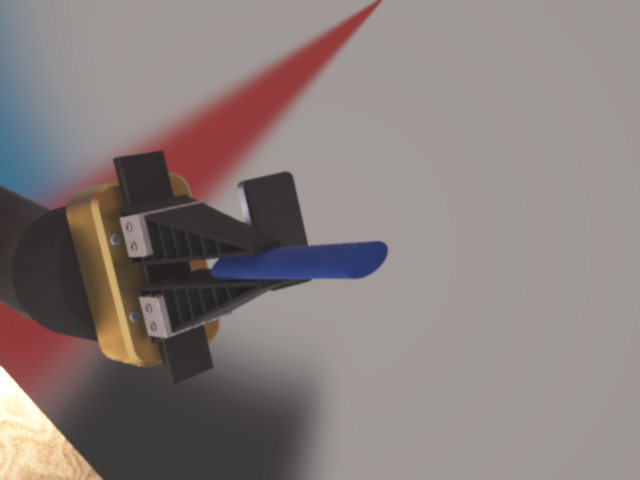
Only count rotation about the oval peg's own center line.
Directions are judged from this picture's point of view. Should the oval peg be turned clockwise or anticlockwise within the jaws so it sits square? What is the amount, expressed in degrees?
9.3° clockwise
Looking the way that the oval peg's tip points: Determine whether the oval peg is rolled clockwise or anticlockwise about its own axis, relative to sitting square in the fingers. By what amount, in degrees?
9.3° clockwise
